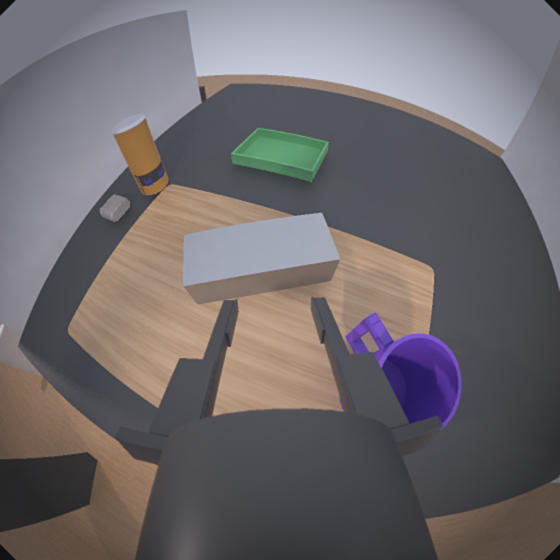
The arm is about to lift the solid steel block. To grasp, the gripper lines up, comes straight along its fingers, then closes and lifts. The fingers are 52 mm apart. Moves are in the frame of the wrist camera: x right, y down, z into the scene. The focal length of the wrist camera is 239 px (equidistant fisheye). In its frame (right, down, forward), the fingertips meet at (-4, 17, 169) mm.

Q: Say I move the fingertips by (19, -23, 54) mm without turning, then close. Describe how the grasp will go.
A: The fingers miss it, and close on air.

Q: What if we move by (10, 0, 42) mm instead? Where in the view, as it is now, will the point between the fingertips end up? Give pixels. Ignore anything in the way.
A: (286, 299)

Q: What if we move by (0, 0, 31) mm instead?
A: (275, 300)
